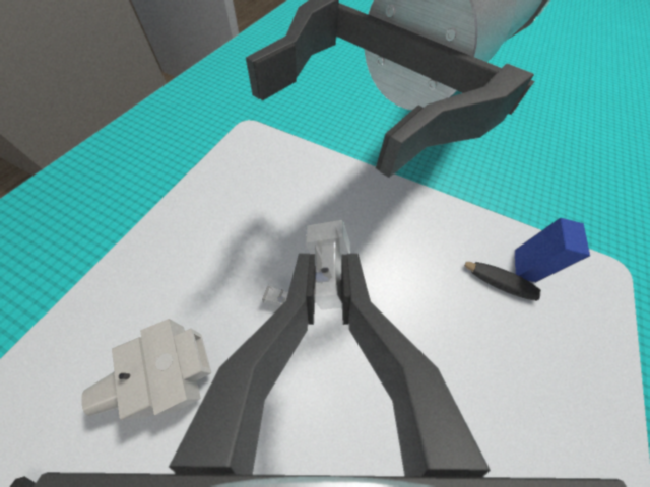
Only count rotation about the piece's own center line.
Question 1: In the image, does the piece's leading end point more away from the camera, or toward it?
Away
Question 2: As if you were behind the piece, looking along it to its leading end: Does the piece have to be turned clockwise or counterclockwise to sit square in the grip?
Clockwise
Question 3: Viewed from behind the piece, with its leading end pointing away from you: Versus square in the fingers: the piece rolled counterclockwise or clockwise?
Counterclockwise
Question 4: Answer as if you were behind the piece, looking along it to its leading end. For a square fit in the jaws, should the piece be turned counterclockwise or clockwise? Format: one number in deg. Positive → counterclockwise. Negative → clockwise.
-14
